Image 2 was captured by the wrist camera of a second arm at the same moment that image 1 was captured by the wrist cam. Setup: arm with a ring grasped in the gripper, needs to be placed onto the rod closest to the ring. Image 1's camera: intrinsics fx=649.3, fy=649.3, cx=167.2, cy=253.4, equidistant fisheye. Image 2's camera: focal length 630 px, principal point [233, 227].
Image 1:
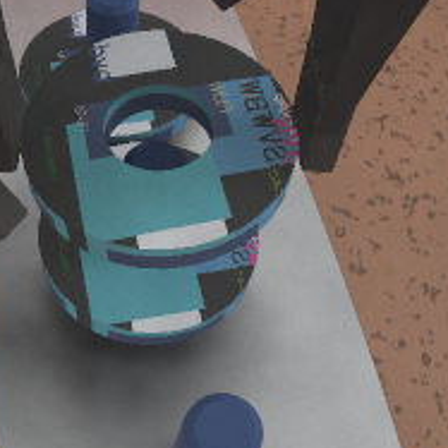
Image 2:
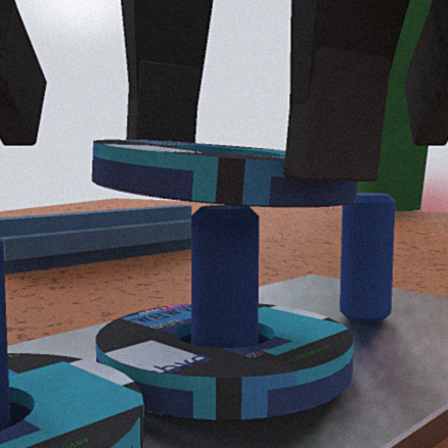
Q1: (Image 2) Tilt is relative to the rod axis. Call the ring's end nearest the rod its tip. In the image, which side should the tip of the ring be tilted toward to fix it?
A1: Right

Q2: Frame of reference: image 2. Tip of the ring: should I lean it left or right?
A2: Right.

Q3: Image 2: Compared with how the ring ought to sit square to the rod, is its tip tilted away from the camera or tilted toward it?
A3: Away from the camera
